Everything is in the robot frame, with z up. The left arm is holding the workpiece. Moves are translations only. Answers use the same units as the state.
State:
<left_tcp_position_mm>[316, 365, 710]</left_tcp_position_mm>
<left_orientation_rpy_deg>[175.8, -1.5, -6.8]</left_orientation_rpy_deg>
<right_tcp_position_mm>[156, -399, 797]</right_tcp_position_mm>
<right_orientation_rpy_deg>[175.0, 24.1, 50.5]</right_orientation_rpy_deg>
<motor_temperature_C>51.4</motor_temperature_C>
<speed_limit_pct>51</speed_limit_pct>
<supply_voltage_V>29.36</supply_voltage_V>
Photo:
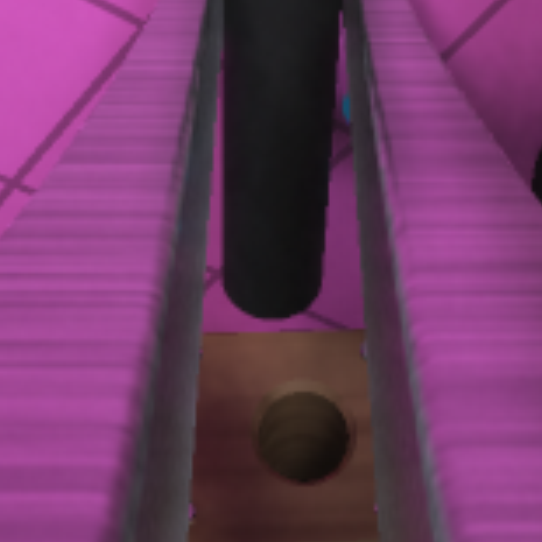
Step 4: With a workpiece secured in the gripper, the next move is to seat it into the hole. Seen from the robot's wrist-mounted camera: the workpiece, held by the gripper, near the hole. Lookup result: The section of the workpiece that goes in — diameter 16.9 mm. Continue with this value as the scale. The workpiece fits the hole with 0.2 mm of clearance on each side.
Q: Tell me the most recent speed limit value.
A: 51%
